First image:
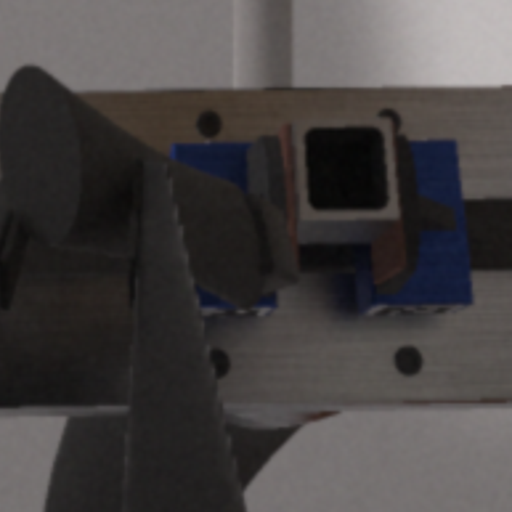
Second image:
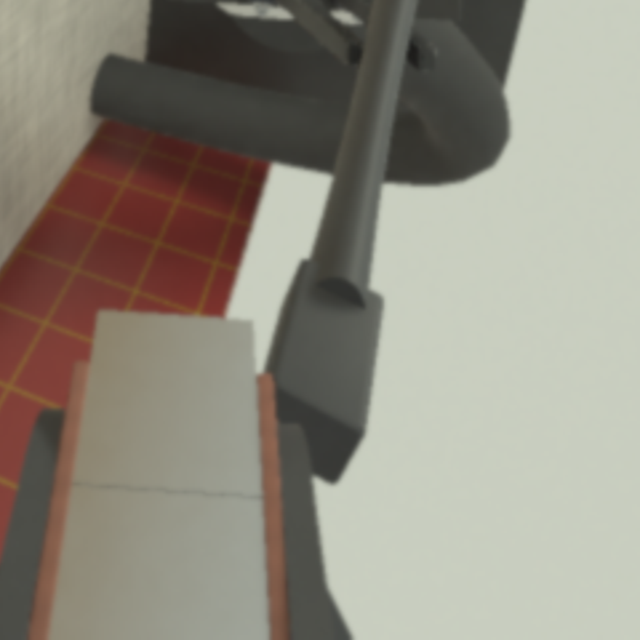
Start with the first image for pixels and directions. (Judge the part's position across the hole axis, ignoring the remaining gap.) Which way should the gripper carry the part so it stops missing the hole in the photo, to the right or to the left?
It should carry it to the right.
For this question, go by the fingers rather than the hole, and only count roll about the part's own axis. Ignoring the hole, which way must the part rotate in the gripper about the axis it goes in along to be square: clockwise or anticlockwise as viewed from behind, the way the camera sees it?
clockwise
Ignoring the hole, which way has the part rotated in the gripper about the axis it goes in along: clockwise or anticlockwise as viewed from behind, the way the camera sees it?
anticlockwise
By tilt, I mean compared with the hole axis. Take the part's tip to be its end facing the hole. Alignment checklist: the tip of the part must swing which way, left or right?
left
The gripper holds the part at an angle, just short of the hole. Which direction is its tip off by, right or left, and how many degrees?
Right, 19 degrees
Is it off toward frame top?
No
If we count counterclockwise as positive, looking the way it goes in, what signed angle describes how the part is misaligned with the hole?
11°
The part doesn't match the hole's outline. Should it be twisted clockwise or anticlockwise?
clockwise
